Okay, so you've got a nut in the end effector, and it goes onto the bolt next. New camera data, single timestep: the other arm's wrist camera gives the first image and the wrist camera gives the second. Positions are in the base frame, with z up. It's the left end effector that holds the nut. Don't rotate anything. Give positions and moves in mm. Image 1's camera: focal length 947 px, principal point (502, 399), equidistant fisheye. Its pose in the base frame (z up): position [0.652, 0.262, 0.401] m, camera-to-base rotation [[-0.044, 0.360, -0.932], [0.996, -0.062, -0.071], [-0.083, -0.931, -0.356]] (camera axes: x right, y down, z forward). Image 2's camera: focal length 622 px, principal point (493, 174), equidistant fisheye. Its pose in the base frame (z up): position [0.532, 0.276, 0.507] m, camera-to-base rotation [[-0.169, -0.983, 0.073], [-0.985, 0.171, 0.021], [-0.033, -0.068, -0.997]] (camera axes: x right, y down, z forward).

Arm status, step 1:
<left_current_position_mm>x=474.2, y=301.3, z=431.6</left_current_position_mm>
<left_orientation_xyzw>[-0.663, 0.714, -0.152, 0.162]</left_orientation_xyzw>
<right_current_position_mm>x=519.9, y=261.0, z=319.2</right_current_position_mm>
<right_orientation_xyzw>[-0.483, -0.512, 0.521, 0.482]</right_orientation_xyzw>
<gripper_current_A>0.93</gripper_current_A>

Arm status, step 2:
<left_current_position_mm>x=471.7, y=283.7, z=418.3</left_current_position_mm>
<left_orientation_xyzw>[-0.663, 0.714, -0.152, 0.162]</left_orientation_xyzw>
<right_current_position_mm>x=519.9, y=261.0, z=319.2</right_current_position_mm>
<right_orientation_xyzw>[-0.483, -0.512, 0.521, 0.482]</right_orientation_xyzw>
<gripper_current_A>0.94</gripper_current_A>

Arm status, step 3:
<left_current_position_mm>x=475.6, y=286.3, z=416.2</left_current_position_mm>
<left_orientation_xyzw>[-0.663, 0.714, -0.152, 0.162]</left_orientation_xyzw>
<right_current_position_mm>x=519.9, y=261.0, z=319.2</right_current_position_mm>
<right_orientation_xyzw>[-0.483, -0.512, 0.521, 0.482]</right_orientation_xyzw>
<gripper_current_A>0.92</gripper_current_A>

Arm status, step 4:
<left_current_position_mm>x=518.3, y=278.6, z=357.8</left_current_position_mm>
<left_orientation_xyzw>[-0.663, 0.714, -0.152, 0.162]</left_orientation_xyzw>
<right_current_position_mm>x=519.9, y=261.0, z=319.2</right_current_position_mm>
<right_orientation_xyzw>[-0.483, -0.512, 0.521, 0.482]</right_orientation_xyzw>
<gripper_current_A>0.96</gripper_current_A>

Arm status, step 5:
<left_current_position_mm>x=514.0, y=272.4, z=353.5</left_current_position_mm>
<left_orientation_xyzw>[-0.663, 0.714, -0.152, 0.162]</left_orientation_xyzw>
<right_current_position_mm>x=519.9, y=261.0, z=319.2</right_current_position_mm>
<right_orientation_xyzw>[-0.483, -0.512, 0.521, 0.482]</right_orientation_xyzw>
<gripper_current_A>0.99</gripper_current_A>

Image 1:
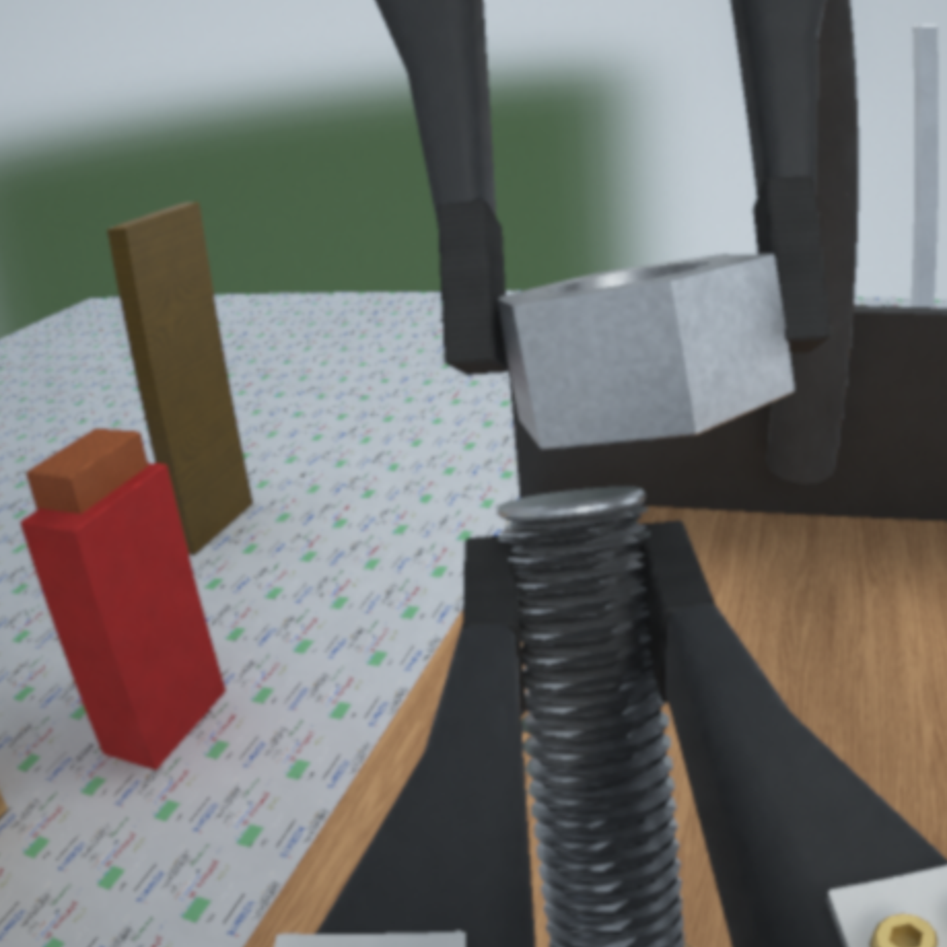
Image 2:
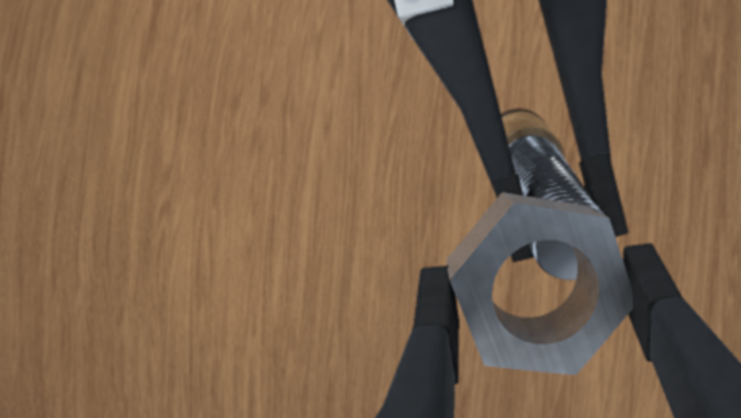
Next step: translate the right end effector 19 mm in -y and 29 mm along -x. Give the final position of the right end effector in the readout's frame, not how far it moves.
x=490.9, y=242.0, z=319.2
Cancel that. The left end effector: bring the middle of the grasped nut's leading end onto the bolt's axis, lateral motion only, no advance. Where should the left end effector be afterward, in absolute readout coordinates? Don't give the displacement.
x=513.8, y=258.4, z=352.6
